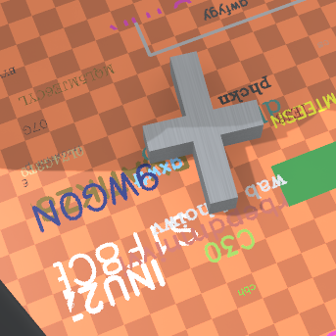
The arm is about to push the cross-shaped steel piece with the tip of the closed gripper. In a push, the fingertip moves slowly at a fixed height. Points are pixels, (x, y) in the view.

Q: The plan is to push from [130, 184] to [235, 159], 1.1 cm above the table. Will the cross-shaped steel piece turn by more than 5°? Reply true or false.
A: true
